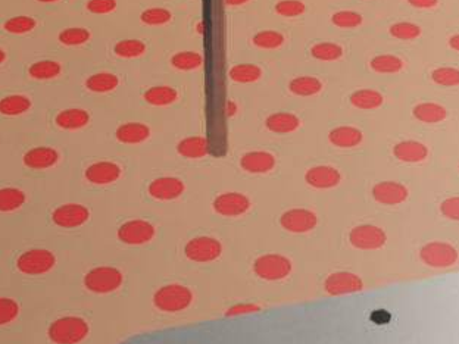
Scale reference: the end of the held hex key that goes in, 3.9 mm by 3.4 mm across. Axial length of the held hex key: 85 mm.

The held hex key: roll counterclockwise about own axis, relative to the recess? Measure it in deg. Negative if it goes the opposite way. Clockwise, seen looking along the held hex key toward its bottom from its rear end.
4.1

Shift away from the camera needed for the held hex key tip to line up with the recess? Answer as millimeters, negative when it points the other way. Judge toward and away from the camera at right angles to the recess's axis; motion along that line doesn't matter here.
-5.0

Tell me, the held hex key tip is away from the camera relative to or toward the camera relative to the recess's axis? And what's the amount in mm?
5.0 mm away

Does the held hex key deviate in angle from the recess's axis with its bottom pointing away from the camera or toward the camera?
Toward

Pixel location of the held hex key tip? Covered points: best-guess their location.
(217, 152)

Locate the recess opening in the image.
(380, 316)

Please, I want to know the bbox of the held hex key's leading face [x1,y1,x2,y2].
[207, 146, 228, 158]

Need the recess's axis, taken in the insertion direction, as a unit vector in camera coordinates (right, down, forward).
[0.01, 0.66, 0.75]

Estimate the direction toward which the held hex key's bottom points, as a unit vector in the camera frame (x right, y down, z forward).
[-0.01, 0.73, 0.68]

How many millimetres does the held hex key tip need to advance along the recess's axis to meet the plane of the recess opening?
35.2 mm

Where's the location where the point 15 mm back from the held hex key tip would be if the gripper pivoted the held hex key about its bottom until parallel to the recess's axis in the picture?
(213, 79)

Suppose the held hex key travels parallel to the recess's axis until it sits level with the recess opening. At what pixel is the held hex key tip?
(226, 297)

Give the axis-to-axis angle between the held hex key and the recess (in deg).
5.4
